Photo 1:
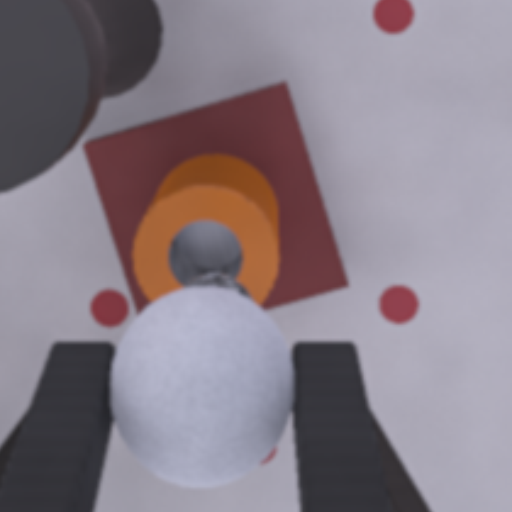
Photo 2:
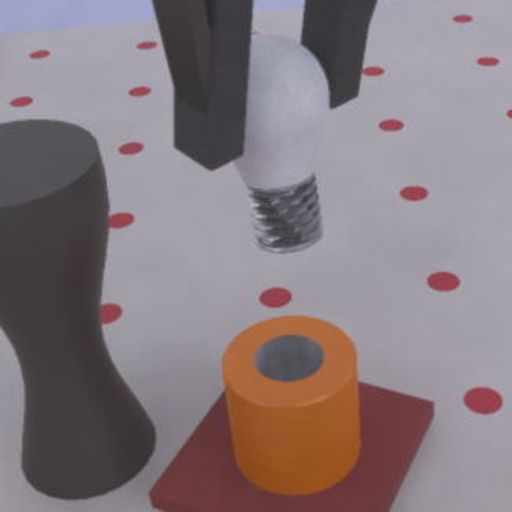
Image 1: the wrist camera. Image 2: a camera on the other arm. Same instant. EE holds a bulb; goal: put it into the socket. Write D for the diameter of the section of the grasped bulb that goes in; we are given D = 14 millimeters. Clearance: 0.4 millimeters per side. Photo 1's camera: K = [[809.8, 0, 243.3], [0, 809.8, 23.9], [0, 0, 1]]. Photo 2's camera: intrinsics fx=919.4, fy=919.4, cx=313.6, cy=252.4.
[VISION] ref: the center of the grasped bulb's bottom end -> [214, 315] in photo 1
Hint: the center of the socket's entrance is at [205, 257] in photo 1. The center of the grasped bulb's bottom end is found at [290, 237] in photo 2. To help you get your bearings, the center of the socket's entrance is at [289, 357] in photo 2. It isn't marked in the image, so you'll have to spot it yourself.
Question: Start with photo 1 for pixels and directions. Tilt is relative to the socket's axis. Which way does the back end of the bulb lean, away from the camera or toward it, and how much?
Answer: Toward the camera, 8.0 degrees.
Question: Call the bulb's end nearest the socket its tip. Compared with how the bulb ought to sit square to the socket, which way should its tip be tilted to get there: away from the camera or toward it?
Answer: Toward it
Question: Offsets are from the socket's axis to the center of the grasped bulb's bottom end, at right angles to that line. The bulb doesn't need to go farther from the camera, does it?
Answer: Yes, it does.
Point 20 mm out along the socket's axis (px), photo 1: [195, 298]
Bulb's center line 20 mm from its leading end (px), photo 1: [207, 358]
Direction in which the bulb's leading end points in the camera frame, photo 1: [0.02, 0.07, 1.00]
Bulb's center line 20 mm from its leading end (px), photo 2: [273, 143]
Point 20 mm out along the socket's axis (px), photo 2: [282, 282]
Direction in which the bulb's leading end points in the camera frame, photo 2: [0.14, 0.86, 0.48]
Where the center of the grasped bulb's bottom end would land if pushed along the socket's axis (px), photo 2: [299, 346]
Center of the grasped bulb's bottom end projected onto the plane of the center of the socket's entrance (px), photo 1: [225, 253]
